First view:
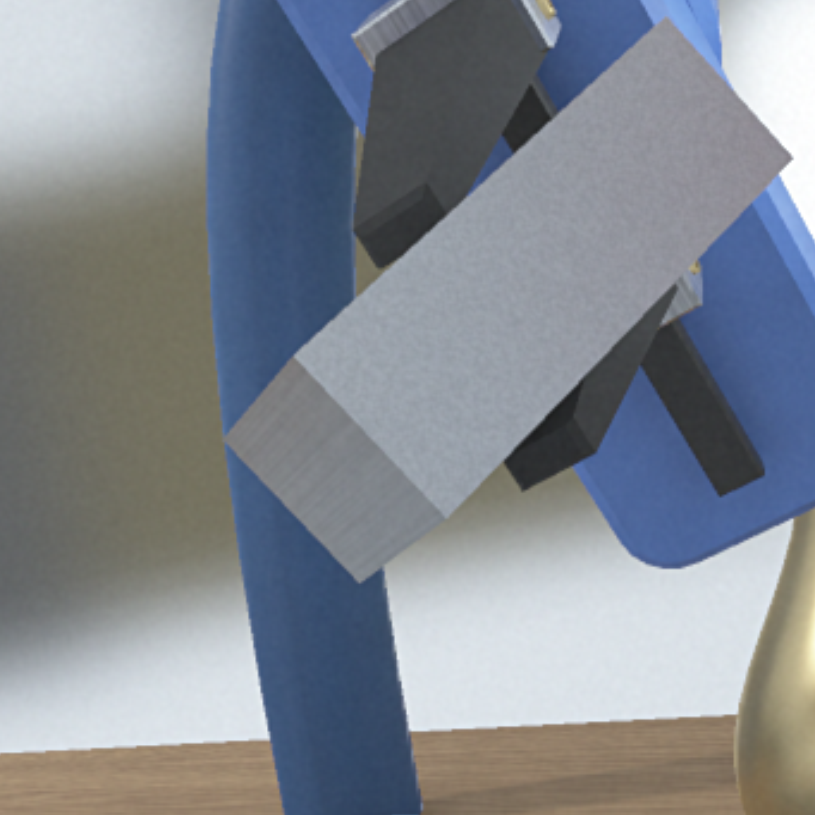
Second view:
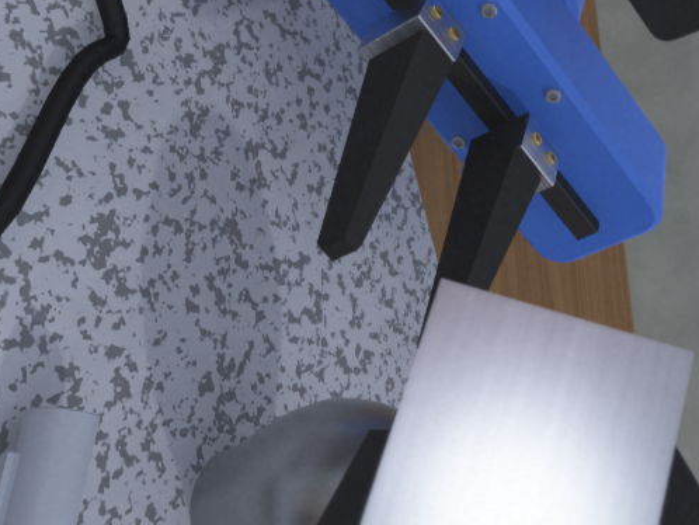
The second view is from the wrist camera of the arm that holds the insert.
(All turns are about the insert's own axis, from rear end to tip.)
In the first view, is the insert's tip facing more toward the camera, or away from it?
Toward

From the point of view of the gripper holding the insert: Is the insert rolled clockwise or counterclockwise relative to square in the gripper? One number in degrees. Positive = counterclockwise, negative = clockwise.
-16.4
